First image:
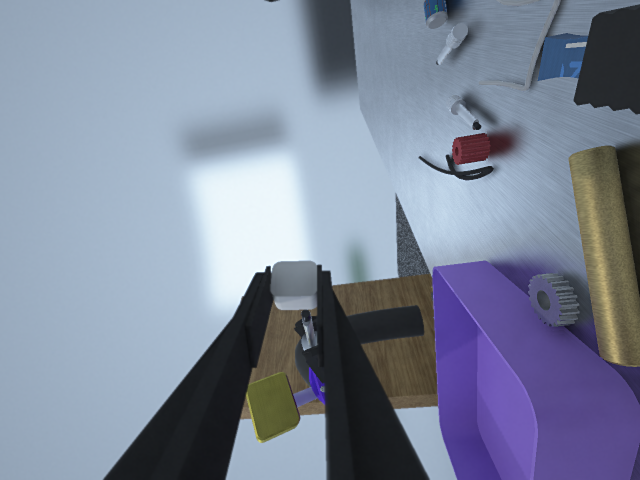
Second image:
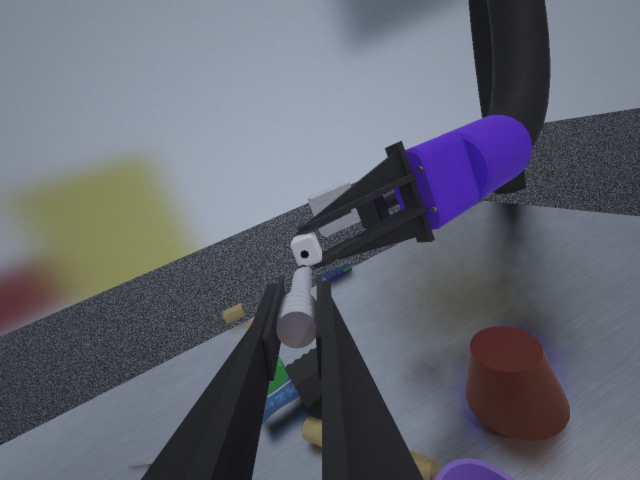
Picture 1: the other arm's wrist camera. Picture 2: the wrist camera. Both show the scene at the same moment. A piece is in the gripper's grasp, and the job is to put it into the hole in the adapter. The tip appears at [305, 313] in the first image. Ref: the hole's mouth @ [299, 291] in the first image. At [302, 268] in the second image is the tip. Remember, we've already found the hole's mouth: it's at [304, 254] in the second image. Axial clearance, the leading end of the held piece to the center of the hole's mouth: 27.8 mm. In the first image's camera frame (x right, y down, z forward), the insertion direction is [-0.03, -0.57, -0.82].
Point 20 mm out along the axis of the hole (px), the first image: [302, 307]
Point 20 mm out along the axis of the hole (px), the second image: [302, 263]
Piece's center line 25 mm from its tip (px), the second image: [301, 285]
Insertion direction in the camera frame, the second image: [0.02, -0.19, 0.98]
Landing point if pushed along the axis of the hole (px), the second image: [305, 256]
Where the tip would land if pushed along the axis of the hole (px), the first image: [302, 291]
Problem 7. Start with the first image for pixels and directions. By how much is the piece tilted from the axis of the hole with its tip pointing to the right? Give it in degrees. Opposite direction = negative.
-2
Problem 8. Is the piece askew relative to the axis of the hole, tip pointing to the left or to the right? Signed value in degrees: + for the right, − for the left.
-2
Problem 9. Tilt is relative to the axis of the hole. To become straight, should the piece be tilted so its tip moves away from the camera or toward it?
It should be tilted so its tip moves toward the camera.
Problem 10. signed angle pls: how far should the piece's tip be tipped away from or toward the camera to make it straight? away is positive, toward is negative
-2°
